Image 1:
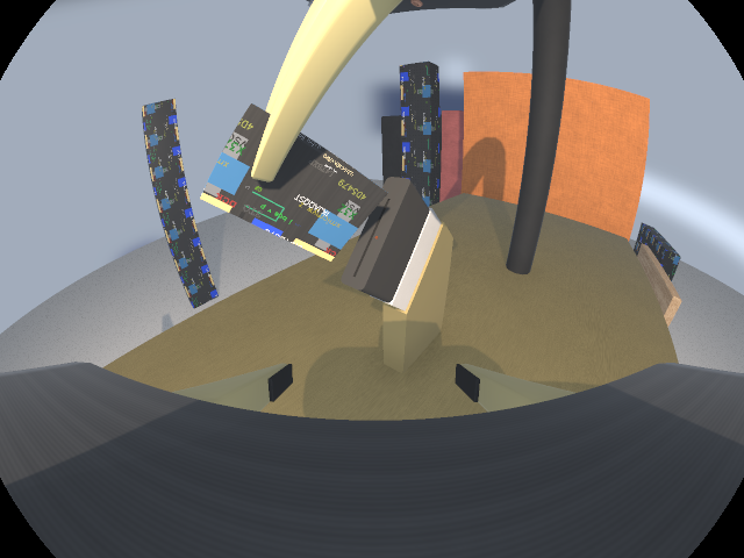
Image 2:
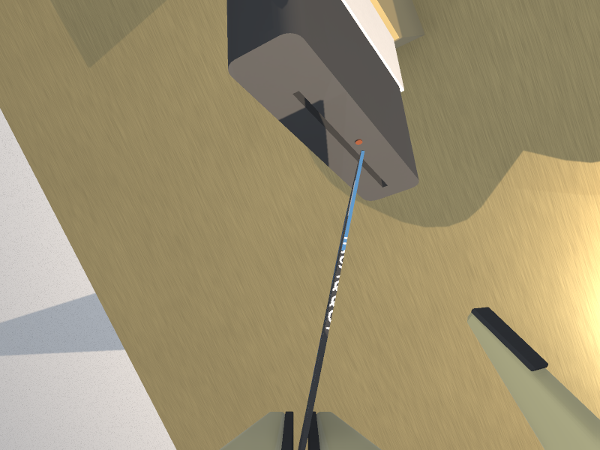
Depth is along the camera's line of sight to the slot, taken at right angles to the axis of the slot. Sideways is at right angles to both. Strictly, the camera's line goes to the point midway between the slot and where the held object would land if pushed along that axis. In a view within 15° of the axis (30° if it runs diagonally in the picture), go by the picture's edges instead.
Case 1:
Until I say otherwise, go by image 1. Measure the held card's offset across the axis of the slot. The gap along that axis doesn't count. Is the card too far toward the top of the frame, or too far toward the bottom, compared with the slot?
Too far toward the bottom

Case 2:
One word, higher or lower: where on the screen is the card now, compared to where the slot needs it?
lower

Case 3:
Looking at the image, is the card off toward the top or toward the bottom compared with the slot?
It's off toward the bottom of the image.

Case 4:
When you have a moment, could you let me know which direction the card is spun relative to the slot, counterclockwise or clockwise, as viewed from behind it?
Clockwise

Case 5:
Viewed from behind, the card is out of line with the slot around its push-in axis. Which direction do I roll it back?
Counterclockwise

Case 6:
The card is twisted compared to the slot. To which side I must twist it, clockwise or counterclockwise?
Counterclockwise

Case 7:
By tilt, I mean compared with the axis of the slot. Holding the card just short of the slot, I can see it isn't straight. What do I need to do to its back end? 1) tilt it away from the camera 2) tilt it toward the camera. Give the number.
2

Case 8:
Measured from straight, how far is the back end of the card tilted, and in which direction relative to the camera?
18.5°, away from the camera

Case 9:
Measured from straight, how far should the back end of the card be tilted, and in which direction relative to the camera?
18.5°, toward the camera
